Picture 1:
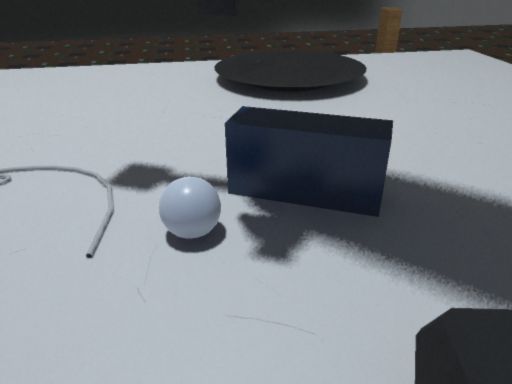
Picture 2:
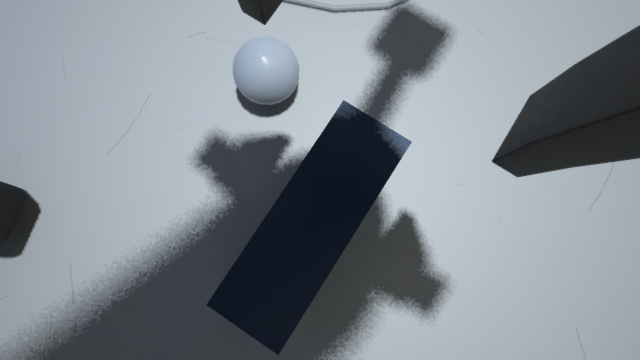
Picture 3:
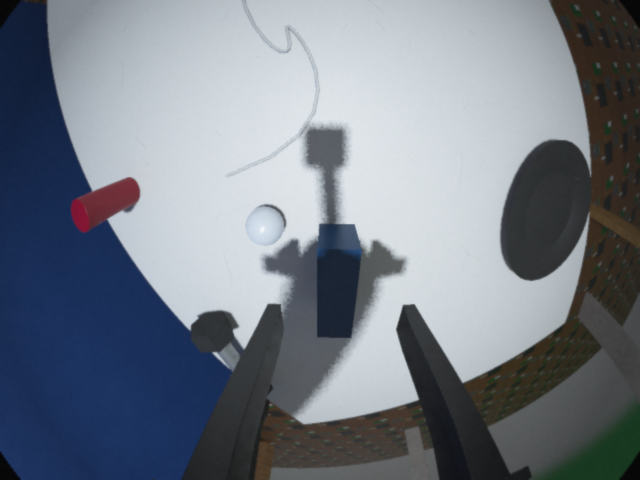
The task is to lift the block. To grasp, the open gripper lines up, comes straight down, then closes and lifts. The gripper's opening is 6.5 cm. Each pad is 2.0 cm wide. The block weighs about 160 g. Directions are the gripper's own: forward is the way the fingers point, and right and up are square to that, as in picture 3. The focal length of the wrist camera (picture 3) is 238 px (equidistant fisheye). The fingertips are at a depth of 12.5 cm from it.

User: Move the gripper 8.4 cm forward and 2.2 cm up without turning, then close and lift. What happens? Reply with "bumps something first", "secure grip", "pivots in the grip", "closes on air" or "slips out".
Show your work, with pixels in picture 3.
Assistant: Open fingertips: (297, 222) and (377, 224)
Their height above the table: 3.3 cm
Way in: clear.
Between the pads: nothing. They close 0.4 cm to the side of it.
Answer: closes on air
